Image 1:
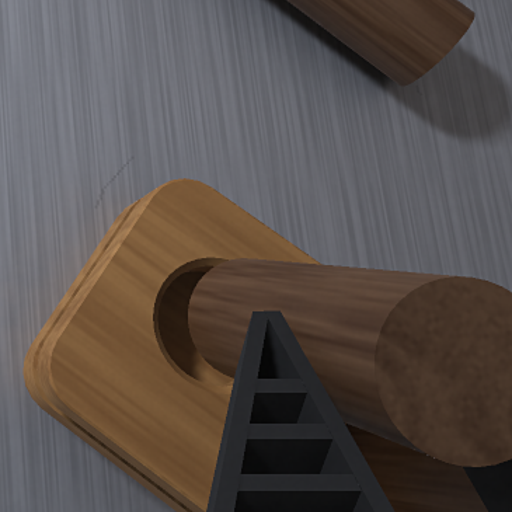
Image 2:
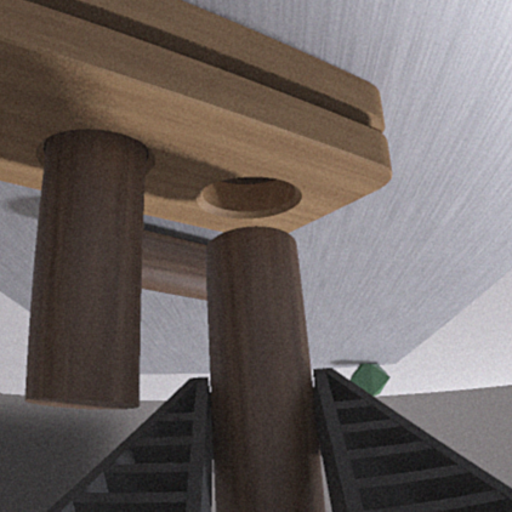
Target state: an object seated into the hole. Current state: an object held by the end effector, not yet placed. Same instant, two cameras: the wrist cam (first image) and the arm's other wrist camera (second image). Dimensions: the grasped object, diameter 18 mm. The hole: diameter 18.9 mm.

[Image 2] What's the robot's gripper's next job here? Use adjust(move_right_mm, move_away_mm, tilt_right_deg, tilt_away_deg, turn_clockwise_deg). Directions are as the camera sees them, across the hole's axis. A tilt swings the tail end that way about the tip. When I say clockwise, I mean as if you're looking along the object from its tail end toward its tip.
adjust(0.0, 0.2, -2, 10, 0)
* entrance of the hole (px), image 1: [219, 324]
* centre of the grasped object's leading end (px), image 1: [247, 319]
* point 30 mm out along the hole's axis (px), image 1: [308, 304]
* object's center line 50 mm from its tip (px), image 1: [445, 365]
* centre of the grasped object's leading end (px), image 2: [251, 250]
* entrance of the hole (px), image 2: [249, 199]
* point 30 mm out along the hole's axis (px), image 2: [254, 347]
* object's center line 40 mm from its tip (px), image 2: [266, 454]
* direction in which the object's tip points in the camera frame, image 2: [-0.05, -0.81, 0.58]
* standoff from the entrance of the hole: 11 mm
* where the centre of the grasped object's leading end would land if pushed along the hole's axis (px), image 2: [249, 199]
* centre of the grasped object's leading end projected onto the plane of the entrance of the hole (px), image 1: [219, 325]
